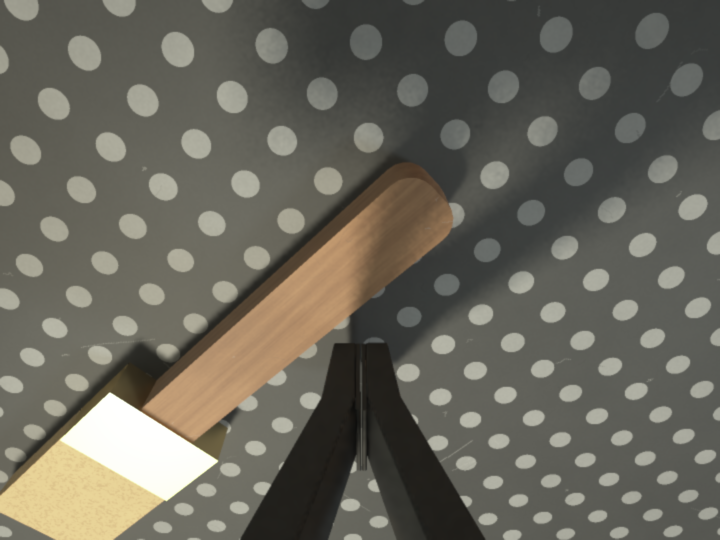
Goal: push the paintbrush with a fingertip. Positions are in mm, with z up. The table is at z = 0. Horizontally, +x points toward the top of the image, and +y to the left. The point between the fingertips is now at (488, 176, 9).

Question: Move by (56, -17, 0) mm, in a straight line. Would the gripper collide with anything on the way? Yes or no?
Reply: Yes
